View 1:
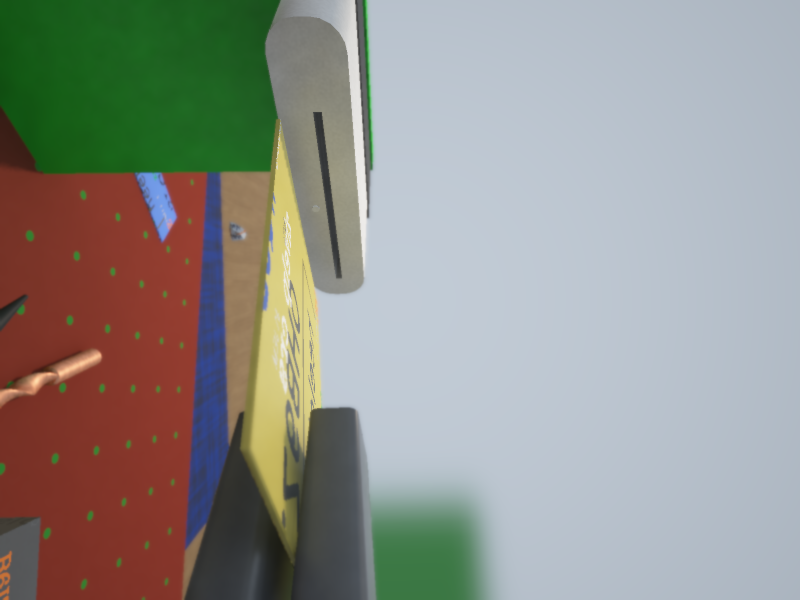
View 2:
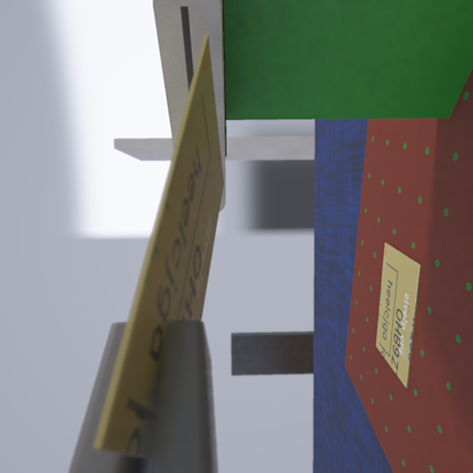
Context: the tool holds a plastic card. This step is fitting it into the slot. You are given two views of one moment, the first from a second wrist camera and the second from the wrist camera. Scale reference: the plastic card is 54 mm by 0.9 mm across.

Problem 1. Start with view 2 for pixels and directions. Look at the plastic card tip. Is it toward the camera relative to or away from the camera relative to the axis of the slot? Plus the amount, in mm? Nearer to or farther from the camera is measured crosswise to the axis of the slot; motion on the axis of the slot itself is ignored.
away, 0.3 mm

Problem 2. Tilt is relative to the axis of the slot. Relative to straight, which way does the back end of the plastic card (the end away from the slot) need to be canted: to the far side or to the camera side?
Camera side

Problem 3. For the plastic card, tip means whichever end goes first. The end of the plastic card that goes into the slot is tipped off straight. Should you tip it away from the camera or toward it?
away

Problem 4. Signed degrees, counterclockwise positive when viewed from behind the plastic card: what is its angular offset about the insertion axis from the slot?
+2.1

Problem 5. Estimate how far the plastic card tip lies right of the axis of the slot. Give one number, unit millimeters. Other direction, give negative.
7.2

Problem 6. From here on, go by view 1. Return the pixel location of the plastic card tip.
[299, 223]

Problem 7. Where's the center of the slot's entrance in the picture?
[329, 208]

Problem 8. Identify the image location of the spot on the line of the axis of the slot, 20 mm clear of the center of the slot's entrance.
[324, 259]

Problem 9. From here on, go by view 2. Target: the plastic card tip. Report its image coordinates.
[216, 123]

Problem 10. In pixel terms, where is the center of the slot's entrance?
[193, 106]

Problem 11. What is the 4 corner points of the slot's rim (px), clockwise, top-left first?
[180, 7], [188, 7], [202, 175], [196, 175]

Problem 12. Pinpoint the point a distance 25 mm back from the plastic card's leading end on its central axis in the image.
[203, 189]

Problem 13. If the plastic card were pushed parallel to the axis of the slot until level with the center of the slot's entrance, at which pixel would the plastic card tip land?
[216, 109]

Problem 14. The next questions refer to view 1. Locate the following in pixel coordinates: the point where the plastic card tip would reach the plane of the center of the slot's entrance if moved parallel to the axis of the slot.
[302, 205]

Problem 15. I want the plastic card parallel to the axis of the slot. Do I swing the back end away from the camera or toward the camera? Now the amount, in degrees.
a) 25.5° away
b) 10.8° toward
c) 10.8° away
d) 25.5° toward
c

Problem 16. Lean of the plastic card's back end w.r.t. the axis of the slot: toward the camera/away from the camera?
toward
